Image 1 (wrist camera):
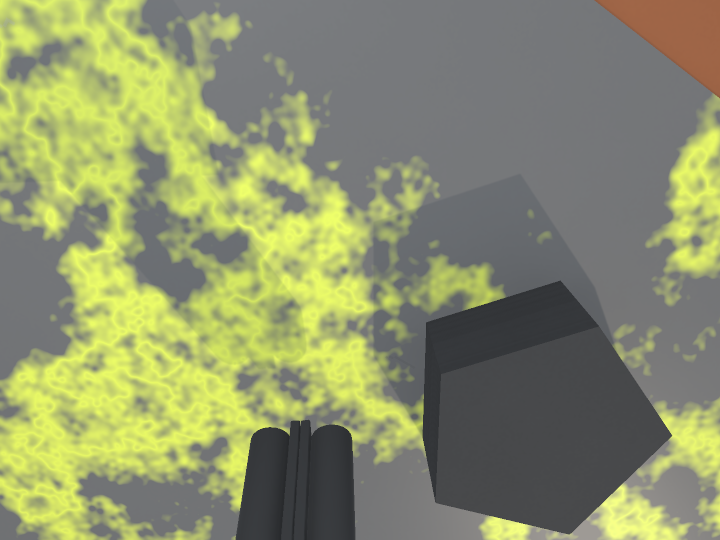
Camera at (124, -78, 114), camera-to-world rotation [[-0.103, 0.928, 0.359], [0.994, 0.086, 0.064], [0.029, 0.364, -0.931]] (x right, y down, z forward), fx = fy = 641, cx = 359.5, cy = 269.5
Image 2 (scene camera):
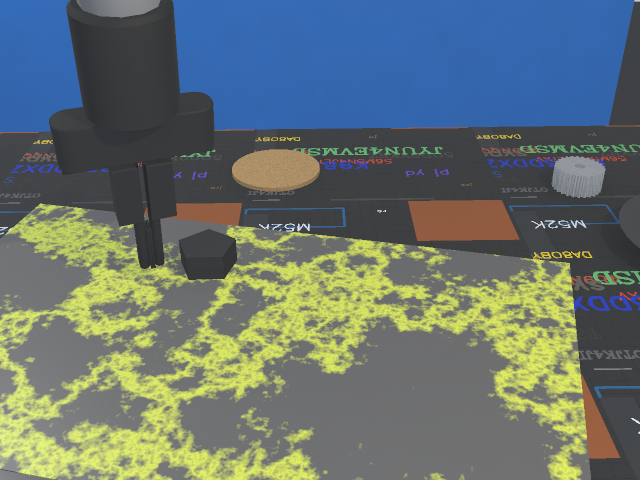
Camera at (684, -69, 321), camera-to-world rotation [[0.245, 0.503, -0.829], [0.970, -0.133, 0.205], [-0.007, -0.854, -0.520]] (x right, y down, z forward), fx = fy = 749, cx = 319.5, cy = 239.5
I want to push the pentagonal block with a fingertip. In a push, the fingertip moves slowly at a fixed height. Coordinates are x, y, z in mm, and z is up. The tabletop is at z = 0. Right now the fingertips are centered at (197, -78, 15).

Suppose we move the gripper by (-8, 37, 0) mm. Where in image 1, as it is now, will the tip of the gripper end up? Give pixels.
(508, 423)

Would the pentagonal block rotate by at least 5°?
No

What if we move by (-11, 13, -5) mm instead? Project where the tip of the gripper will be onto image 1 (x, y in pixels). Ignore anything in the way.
(379, 385)

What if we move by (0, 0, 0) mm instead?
(303, 445)
